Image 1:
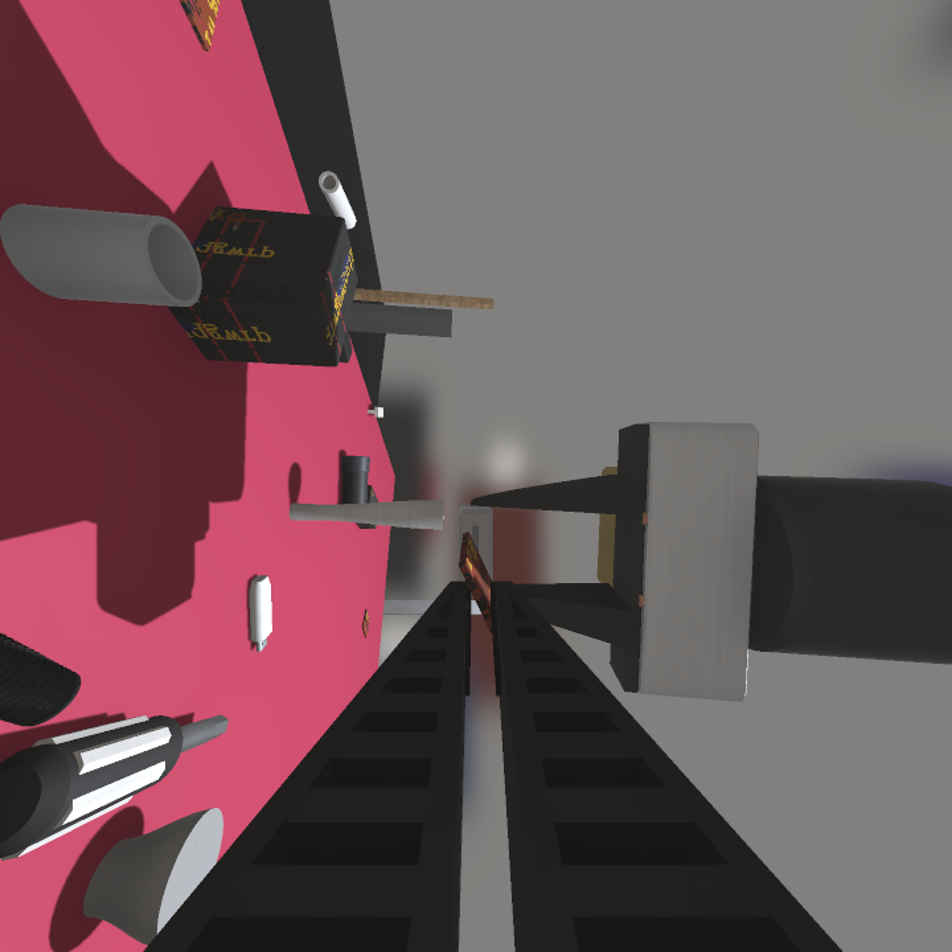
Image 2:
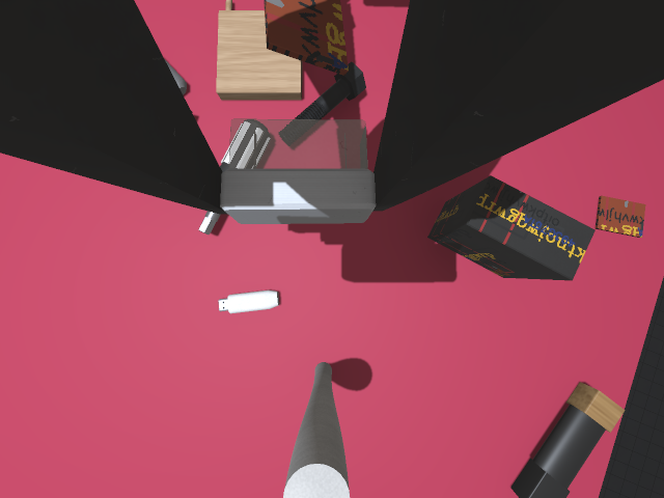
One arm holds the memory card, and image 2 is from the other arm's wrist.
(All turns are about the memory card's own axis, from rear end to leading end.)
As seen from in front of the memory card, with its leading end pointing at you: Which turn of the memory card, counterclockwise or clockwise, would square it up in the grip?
counterclockwise
